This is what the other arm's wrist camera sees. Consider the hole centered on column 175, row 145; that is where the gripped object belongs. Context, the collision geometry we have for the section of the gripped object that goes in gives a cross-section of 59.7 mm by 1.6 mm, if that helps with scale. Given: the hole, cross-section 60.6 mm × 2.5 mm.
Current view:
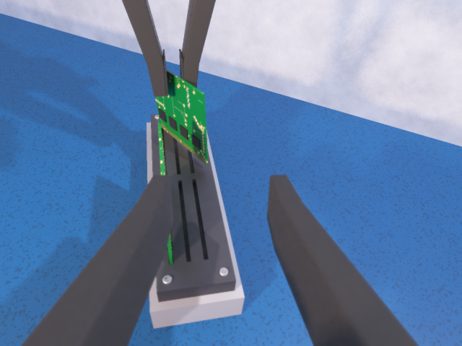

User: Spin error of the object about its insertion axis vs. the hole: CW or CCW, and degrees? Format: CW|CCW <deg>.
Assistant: CCW 29
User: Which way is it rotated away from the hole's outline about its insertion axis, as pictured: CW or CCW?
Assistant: CCW
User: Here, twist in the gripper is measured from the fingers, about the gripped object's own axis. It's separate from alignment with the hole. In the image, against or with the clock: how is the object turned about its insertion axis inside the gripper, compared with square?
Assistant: against the clock
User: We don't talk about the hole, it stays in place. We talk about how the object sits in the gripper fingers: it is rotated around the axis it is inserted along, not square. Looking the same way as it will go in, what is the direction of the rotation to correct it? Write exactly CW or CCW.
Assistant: CW
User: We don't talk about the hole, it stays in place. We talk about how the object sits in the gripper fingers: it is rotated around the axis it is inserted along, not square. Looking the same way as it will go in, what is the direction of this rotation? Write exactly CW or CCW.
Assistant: CCW
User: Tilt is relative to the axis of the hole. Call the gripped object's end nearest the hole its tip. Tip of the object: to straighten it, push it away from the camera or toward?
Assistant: Away
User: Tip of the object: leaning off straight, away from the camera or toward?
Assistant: Toward
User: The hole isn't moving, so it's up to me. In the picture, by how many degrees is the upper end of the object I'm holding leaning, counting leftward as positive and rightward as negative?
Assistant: 3°
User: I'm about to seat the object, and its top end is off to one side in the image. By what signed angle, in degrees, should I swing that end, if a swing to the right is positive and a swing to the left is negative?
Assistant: 3°
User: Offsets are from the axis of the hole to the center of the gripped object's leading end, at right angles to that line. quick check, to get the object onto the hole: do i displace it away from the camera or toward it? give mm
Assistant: away from the camera, 2.0 mm
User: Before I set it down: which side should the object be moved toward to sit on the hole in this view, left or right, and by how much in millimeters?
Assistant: Left, 4.9 millimeters
